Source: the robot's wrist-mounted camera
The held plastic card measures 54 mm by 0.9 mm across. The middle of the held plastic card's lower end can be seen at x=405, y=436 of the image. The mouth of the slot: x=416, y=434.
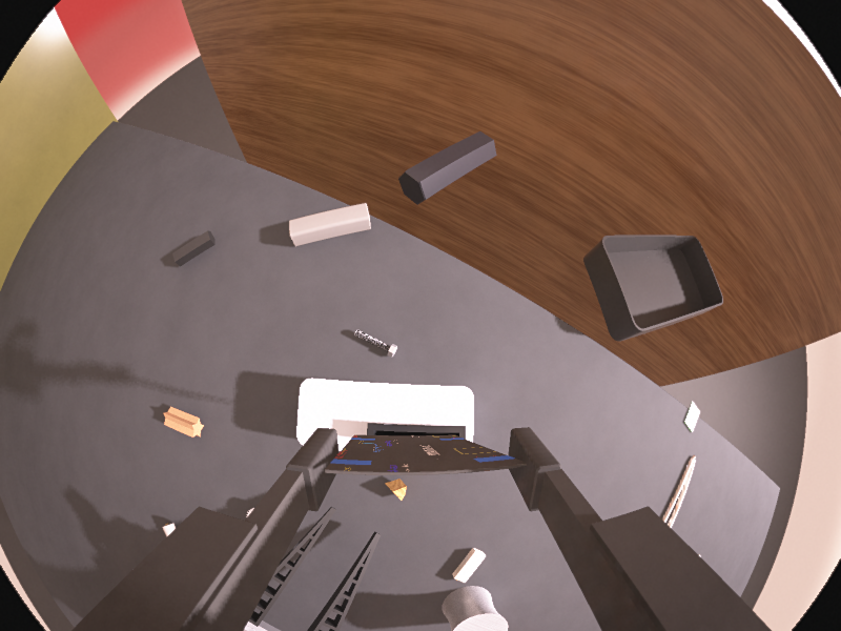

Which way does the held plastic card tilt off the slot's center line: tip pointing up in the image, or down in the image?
up

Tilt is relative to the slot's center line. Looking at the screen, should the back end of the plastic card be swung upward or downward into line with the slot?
upward

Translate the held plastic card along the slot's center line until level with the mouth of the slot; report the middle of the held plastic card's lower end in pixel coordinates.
x=403, y=432

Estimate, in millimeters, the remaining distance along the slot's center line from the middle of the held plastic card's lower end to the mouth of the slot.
Hard to tell from nearly end-on: about 32 to 53 mm. A side view would help.

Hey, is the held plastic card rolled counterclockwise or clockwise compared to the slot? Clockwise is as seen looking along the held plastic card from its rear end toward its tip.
counterclockwise

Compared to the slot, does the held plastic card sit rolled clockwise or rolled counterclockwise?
counterclockwise

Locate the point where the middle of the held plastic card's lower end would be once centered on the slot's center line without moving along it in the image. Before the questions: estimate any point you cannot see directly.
x=421, y=438

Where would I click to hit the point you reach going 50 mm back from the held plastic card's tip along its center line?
x=416, y=451

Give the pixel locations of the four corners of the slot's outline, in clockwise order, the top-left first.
x=373, y=430, x=459, y=432, x=459, y=437, x=373, y=434

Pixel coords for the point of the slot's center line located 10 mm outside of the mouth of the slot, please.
x=418, y=435

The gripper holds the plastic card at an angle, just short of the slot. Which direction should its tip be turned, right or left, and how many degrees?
Right, 3 degrees

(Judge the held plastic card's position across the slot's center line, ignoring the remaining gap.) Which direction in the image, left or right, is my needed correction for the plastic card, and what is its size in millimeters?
Right, 8.7 mm

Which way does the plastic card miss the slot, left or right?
left
